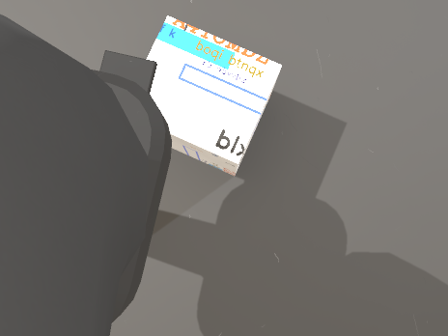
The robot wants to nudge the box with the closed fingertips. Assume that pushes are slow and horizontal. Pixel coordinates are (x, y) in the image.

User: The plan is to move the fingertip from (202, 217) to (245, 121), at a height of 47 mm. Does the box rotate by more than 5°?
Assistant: Yes
